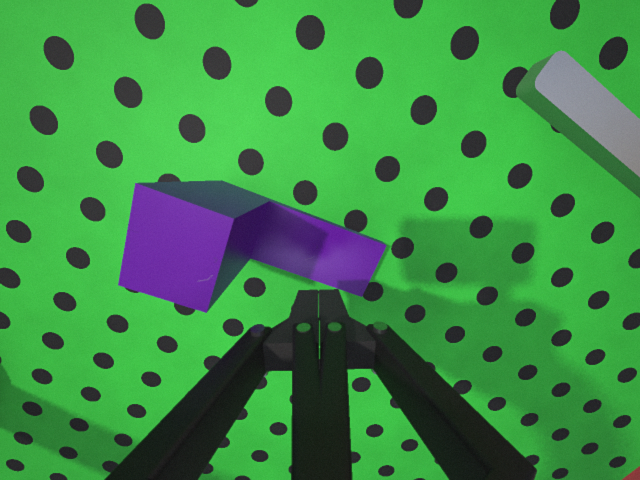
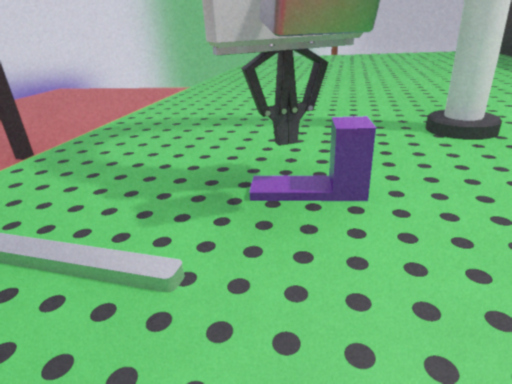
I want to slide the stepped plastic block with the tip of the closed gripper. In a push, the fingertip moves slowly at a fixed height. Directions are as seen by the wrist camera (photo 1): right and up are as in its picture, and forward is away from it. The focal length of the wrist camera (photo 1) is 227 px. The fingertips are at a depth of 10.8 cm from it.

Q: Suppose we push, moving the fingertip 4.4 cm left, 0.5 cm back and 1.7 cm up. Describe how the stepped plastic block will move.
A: It slides, and turns clockwise by about 20° (seen from above).
